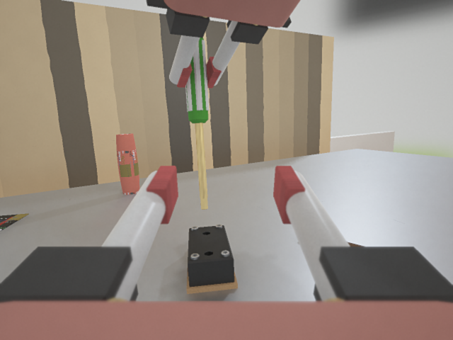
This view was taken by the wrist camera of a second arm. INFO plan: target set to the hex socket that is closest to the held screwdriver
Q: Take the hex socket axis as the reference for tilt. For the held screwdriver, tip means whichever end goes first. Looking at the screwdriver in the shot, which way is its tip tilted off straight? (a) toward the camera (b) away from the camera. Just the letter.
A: a

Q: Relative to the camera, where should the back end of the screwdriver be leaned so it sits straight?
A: Toward the camera
